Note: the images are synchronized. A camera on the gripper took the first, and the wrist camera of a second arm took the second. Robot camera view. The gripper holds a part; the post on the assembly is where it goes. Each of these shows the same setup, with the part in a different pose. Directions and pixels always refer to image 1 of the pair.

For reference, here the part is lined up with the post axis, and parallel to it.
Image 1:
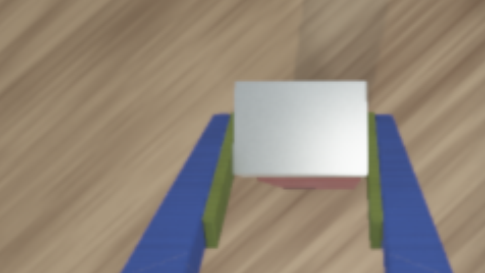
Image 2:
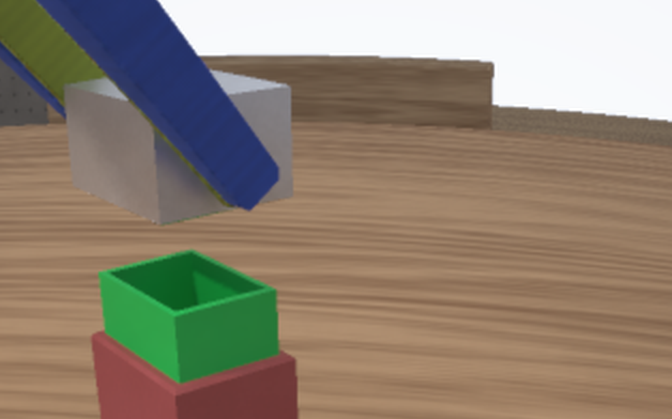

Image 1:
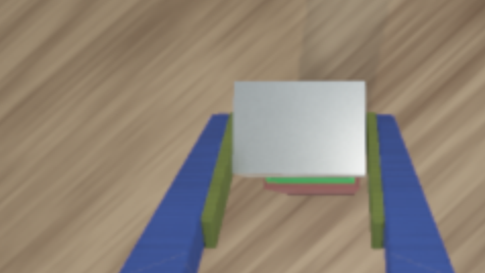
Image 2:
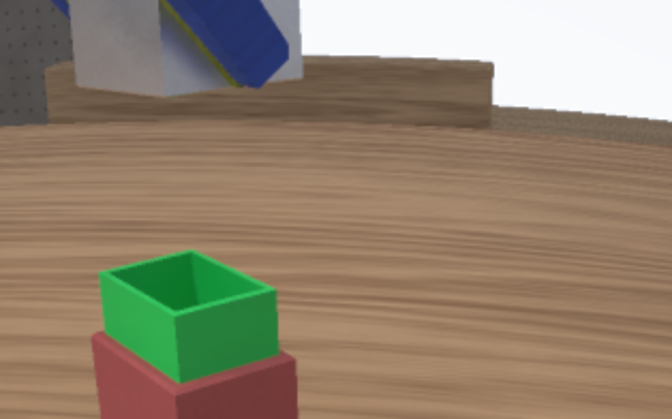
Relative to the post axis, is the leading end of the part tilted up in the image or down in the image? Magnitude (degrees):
0°
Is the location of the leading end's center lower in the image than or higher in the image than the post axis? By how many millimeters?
Higher, 1.9 mm
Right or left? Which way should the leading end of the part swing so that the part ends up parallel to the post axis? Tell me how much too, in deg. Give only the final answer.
Left, 3°

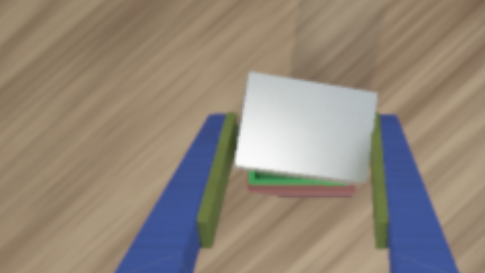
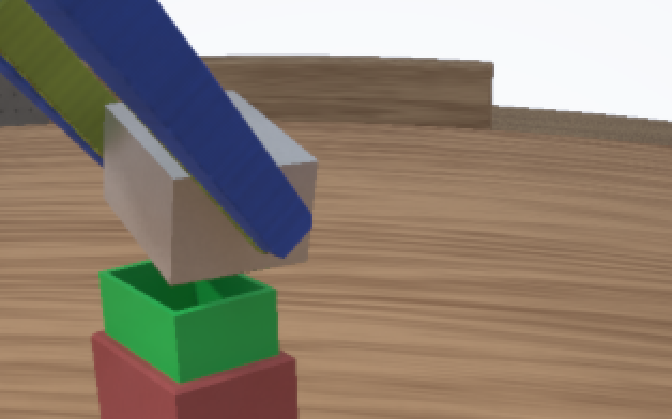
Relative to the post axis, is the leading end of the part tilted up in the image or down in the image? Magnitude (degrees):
0°
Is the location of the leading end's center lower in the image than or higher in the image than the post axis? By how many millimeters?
Higher, 3.2 mm
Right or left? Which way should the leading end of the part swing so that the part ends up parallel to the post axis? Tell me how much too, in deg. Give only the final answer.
Right, 12°
